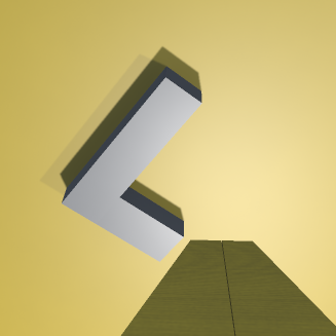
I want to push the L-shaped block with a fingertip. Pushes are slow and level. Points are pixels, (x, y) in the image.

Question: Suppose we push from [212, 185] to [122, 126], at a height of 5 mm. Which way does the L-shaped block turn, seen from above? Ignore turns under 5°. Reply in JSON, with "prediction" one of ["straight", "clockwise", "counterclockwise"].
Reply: {"prediction": "counterclockwise"}
